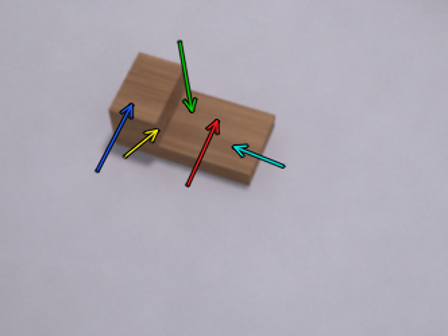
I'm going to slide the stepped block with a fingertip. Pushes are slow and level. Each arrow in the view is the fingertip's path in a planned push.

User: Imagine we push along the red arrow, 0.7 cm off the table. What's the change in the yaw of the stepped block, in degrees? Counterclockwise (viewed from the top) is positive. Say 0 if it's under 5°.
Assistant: 46

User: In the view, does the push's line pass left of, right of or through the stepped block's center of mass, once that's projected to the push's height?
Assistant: Right of it

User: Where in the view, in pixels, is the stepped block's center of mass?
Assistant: (177, 118)

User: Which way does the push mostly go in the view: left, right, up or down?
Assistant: up

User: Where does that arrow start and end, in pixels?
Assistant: From (187, 185) to (217, 121)
